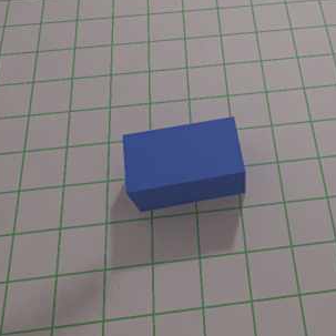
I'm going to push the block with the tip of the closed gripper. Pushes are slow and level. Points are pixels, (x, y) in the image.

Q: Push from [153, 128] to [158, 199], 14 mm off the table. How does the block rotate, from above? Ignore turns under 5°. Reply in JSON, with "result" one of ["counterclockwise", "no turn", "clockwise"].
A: {"result": "counterclockwise"}

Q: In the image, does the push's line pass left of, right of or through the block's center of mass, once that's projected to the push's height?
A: Left of it

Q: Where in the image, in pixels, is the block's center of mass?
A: [186, 165]

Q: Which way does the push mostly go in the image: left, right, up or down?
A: down
